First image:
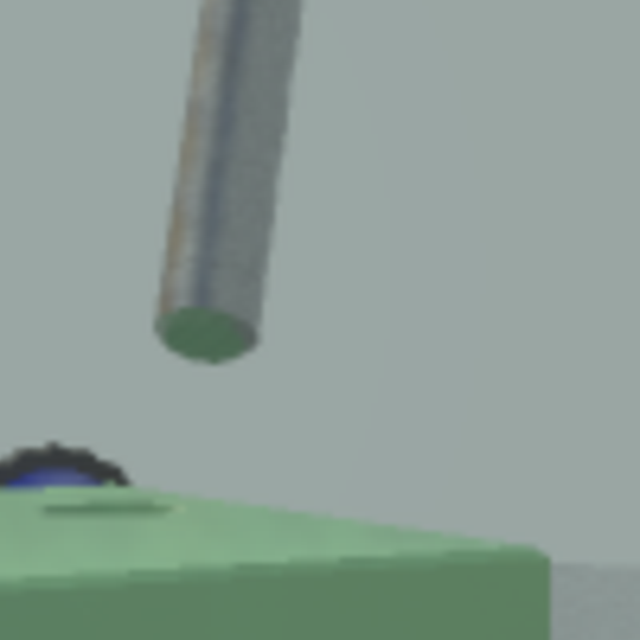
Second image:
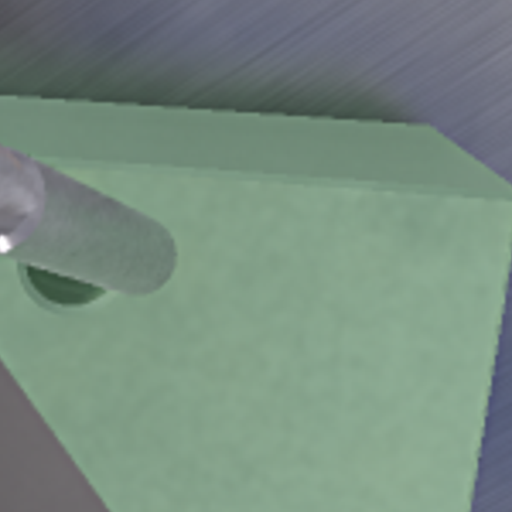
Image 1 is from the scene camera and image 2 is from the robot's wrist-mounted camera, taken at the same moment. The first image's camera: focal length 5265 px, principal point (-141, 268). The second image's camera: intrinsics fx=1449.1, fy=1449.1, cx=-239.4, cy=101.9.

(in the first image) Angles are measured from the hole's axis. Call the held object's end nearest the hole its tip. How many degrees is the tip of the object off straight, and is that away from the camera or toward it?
31°, toward the camera
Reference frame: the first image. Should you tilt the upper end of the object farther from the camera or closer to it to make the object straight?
closer
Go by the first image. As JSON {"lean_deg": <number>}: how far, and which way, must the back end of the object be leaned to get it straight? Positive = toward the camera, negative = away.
{"lean_deg": 31}
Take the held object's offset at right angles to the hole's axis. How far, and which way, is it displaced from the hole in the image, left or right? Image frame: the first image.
7 mm right
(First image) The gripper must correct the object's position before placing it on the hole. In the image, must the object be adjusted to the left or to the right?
To the left
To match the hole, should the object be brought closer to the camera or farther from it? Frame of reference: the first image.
Farther
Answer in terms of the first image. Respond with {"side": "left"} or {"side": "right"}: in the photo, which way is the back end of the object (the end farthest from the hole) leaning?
{"side": "right"}
